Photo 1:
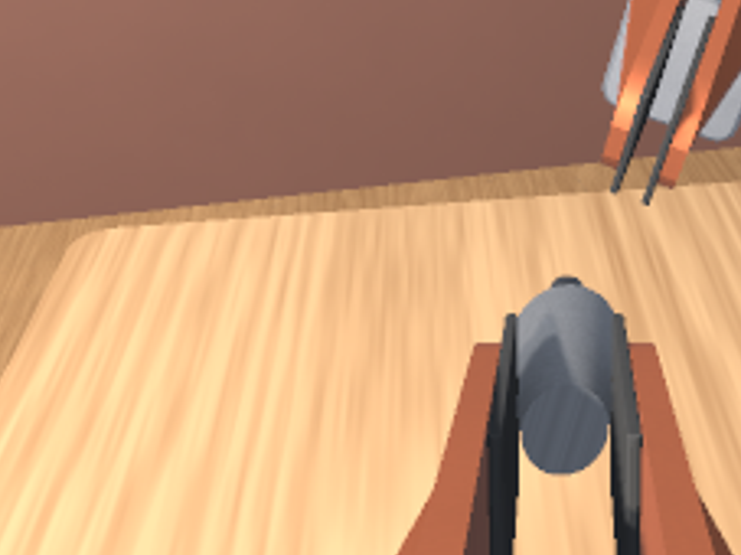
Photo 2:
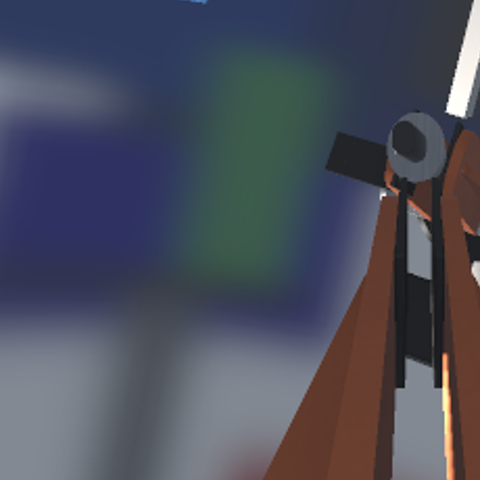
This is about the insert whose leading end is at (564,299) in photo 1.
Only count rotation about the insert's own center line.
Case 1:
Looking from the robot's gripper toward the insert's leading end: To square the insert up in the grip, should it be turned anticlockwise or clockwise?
anticlockwise
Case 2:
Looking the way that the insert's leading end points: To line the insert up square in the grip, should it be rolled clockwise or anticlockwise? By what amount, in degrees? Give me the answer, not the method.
anticlockwise, 16 degrees
